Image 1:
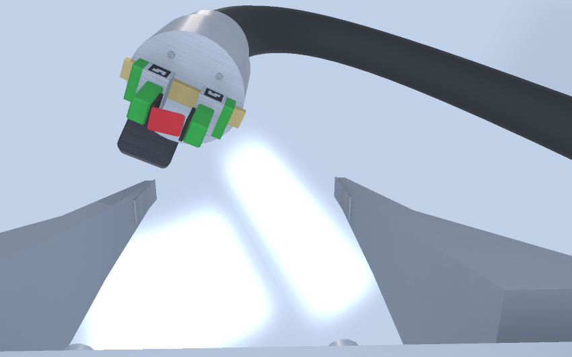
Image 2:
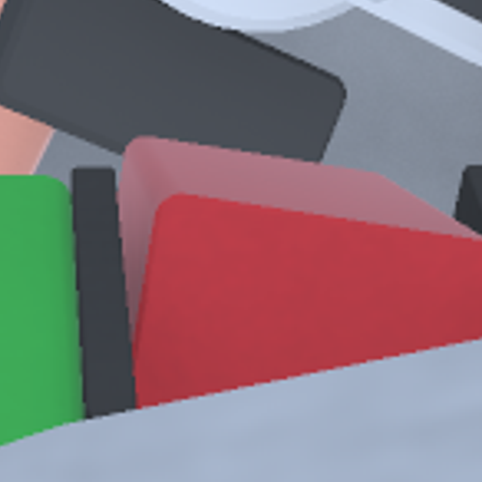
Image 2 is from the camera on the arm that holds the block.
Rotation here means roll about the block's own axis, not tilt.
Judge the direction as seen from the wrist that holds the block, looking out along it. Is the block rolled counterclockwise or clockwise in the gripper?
Clockwise
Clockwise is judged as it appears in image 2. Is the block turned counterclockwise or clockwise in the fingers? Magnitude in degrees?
9° clockwise
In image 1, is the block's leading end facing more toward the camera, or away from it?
Toward
